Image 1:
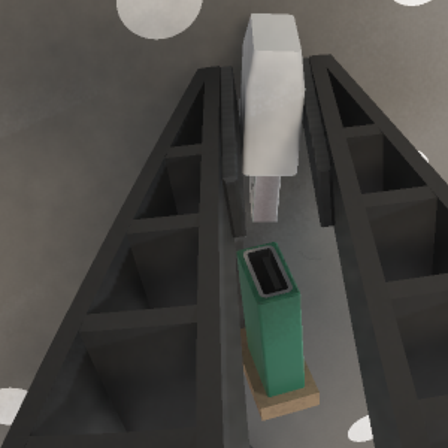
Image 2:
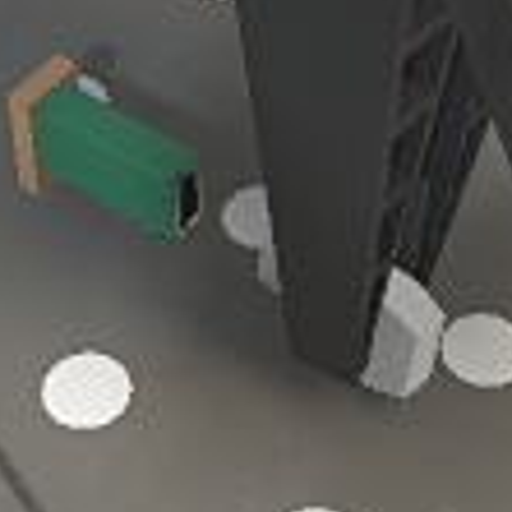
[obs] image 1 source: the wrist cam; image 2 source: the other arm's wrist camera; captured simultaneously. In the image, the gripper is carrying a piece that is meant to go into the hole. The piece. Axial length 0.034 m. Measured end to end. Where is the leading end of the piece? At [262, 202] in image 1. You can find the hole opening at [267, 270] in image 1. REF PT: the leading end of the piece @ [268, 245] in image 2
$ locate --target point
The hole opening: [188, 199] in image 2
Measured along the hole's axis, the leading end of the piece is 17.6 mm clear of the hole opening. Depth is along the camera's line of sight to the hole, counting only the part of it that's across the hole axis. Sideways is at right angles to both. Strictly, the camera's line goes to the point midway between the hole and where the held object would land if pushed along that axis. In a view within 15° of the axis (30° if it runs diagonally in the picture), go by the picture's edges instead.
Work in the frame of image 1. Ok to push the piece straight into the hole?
No. Tilt the piece's rear end 7 deg left, pivoting on its leading end. Roll it 13 deg counterclockwise, as seen from its rear end. Then push it straight in.
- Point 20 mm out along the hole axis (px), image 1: [260, 192]
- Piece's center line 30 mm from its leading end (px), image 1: [273, 55]
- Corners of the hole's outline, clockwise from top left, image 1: [246, 253], [270, 247], [289, 288], [264, 295]
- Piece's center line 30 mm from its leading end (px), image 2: [403, 342]
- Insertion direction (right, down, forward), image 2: [-0.80, -0.38, 0.46]
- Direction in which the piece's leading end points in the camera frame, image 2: [-0.73, -0.44, 0.53]
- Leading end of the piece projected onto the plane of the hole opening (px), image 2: [187, 200]
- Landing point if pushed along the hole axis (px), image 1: [267, 270]
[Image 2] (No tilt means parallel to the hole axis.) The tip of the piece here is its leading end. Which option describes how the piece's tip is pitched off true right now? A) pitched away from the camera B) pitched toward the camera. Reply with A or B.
A
